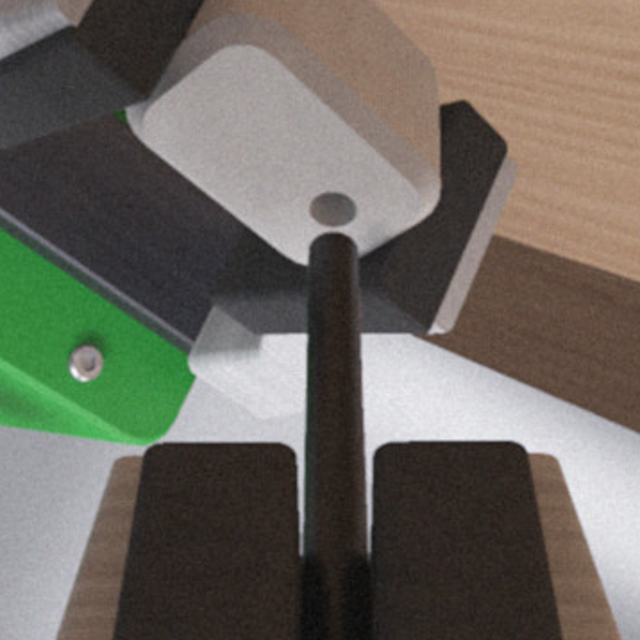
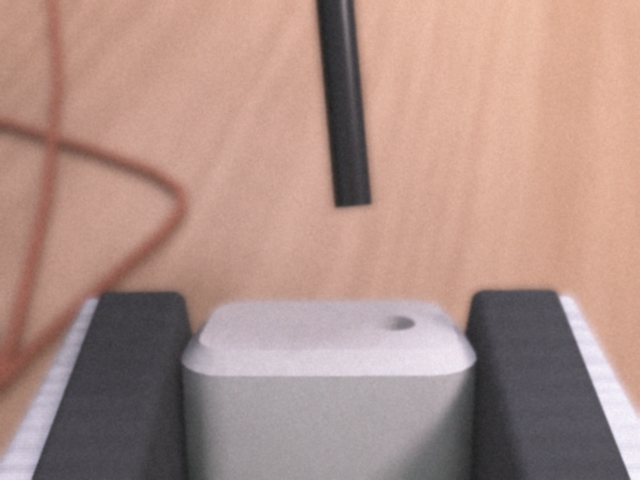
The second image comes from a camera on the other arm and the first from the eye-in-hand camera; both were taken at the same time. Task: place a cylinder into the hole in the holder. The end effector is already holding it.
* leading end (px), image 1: [333, 252]
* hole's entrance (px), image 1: [333, 210]
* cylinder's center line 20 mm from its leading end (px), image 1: [334, 418]
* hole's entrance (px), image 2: [393, 322]
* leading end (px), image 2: [353, 207]
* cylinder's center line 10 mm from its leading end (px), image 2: [344, 112]
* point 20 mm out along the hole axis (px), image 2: [396, 125]
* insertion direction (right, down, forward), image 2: [0.01, 0.98, 0.21]
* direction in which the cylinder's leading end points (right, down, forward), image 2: [0.09, 0.99, 0.06]
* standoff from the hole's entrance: 11 mm
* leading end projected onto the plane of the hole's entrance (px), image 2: [353, 309]
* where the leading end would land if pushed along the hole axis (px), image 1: [339, 162]
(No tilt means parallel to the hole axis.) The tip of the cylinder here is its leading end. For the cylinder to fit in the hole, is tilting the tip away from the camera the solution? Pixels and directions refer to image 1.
No
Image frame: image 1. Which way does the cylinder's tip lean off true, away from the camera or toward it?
Away
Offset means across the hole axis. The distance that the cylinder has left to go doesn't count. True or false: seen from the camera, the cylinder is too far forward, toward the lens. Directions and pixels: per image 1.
True
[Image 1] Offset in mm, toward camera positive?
6 mm
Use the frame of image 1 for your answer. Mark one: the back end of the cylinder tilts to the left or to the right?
right
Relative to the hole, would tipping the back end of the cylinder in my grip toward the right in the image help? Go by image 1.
No
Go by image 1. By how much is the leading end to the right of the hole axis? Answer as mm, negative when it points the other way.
0
